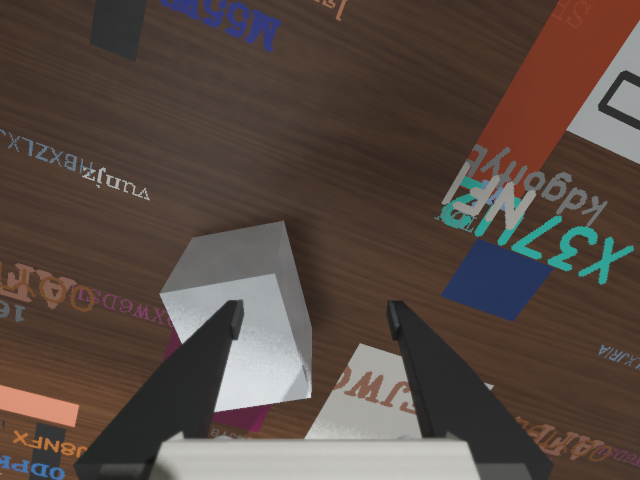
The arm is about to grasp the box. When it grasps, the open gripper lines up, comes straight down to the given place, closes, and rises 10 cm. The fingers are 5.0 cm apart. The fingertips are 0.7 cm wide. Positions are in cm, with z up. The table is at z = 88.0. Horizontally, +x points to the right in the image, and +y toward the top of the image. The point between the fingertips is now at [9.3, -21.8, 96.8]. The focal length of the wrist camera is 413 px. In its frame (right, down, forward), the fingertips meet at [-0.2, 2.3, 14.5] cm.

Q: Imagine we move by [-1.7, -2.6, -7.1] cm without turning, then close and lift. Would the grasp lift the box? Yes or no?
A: No

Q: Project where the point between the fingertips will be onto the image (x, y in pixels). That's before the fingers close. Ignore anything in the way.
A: [284, 266]

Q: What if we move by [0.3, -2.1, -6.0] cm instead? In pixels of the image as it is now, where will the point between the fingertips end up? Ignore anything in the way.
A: [322, 268]

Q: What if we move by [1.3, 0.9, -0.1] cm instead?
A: [354, 281]

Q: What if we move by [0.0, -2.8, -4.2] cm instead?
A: [315, 301]

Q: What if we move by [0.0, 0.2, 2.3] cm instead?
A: [315, 347]

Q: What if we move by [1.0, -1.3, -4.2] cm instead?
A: [337, 274]

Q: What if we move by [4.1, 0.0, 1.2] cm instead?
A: [440, 328]

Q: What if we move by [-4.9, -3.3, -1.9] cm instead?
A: [201, 343]

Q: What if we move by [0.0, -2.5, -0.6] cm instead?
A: [315, 348]
